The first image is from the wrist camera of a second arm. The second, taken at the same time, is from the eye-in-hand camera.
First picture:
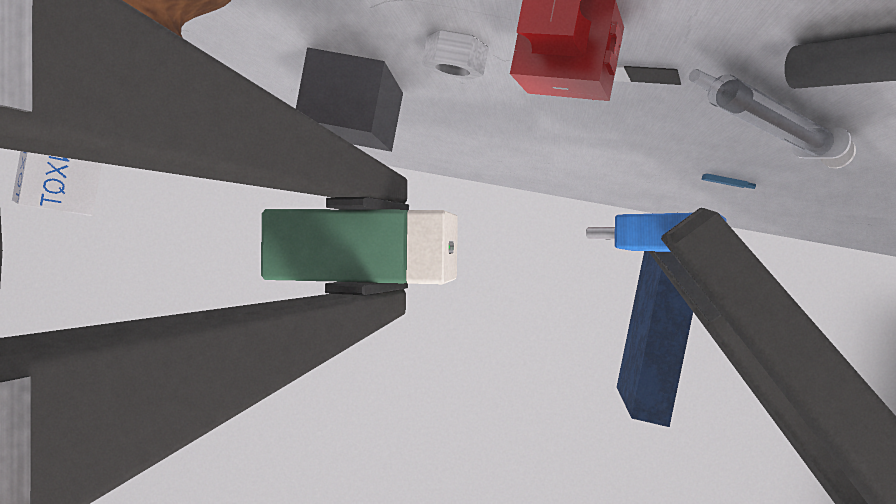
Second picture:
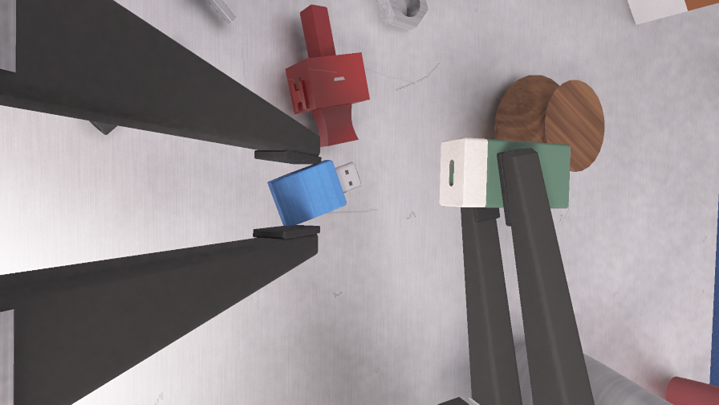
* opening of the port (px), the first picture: (451, 247)
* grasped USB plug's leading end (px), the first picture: (591, 233)
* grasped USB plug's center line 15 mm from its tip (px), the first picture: (662, 233)
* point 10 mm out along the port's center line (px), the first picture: (494, 247)
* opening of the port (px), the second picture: (451, 172)
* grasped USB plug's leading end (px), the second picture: (357, 174)
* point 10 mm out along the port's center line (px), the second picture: (423, 171)
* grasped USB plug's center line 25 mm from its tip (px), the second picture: (281, 202)
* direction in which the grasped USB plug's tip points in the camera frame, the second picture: [0.89, -0.36, 0.29]
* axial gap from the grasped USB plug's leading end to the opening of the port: 0.031 m
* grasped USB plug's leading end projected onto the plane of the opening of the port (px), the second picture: (446, 177)
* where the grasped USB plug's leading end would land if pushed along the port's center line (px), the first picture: (450, 232)
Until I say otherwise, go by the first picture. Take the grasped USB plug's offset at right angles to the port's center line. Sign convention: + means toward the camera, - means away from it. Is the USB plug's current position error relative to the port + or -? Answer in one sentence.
The error is +.
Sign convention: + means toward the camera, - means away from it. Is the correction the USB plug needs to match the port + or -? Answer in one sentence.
The correction is -.
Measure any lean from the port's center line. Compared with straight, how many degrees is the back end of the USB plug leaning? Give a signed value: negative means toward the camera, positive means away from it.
-22°
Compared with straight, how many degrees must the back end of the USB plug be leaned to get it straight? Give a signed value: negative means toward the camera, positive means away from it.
+22°
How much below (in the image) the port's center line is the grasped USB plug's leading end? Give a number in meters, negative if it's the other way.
-0.003
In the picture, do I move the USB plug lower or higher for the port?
Move it lower in the picture.
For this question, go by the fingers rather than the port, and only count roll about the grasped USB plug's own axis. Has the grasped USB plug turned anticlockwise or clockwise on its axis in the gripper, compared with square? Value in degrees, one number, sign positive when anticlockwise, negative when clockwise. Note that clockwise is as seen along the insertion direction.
-3
